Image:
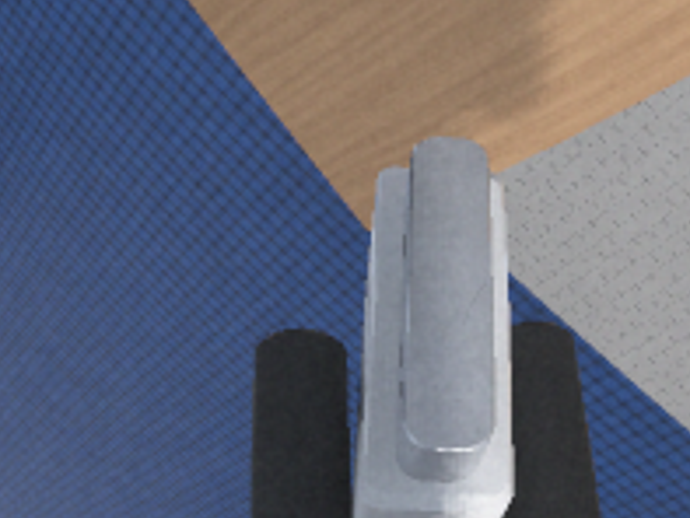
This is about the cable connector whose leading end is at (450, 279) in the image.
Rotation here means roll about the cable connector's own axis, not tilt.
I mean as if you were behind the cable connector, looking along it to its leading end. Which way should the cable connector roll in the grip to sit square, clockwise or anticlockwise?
Clockwise
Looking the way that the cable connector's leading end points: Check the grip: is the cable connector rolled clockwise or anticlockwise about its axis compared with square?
Anticlockwise
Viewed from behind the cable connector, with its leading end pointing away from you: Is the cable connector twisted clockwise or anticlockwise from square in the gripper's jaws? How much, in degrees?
5° anticlockwise
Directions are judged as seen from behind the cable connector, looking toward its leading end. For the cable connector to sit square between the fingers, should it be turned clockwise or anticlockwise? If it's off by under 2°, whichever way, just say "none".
Clockwise
